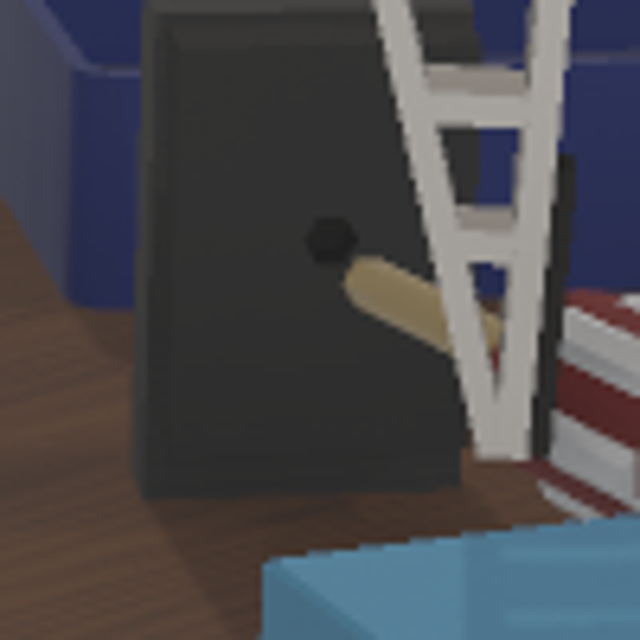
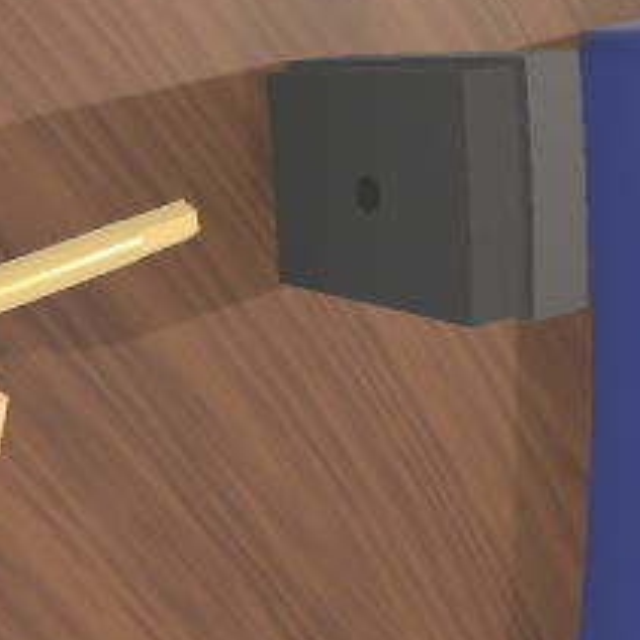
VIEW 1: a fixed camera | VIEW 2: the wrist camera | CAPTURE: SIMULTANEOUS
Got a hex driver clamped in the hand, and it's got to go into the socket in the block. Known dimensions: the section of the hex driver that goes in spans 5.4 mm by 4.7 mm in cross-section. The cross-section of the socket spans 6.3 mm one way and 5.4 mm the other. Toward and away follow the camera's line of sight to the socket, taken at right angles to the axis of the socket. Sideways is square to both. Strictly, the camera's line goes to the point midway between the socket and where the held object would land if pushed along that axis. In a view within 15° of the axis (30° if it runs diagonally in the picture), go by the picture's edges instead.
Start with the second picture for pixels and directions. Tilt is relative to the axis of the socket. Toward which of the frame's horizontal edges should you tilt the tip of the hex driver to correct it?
Toward the bottom edge

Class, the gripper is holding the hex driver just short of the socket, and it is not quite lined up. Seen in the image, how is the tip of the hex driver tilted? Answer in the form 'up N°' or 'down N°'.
up 9°
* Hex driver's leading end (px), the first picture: (366, 281)
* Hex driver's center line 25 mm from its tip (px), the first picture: (438, 317)
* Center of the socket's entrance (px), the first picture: (331, 240)
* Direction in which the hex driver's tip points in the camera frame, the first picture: [-0.36, 0.02, 0.93]

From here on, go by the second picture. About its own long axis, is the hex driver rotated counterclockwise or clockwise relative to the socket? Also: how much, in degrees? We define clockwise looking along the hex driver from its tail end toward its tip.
Can't tell exactly from this view: somewhere between 16° clockwise and 16° counterclockwise. I'd look again from closer, or from another side.
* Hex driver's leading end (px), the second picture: (187, 218)
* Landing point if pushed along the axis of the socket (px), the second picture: (389, 183)
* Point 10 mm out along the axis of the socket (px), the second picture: (316, 202)
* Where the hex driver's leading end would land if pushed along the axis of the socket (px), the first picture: (316, 195)

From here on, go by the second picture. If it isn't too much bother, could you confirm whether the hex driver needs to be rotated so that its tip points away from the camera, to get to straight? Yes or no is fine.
No

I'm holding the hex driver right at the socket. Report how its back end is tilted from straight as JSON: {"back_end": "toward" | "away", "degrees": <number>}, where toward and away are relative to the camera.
{"back_end": "toward", "degrees": 5}
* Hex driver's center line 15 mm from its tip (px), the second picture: (99, 251)
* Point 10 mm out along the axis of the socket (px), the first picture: (344, 264)
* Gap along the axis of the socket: 36.4 mm

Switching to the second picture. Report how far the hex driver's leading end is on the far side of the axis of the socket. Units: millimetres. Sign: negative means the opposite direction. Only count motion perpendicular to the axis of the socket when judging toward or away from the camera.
-5.5

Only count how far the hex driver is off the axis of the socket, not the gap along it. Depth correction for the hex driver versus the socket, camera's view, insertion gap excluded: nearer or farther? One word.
farther
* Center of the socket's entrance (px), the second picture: (367, 193)

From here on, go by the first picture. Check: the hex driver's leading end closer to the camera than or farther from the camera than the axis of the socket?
Closer

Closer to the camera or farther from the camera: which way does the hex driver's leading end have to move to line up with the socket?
Farther
